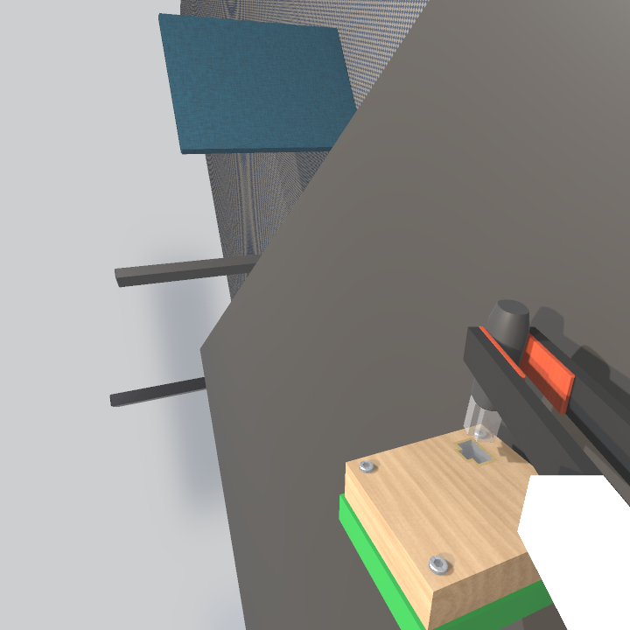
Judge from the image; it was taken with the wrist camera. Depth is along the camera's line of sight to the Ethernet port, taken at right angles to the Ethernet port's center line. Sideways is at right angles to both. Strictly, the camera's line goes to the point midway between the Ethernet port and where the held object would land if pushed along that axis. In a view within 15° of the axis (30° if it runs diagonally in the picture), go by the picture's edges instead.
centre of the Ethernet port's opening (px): (474, 451)
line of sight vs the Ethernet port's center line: 53°
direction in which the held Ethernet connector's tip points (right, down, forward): [-0.02, 0.89, 0.46]
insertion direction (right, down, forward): [0.00, 0.93, 0.37]
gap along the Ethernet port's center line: 9.1 mm
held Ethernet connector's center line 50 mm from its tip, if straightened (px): (501, 305)
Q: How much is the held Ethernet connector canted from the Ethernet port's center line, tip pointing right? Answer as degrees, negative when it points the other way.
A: -4
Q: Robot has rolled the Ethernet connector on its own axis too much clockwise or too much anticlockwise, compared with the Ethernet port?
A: clockwise
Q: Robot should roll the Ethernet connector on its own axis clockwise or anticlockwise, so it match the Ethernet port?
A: anticlockwise
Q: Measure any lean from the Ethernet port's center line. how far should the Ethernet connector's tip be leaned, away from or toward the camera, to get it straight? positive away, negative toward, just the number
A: -5°
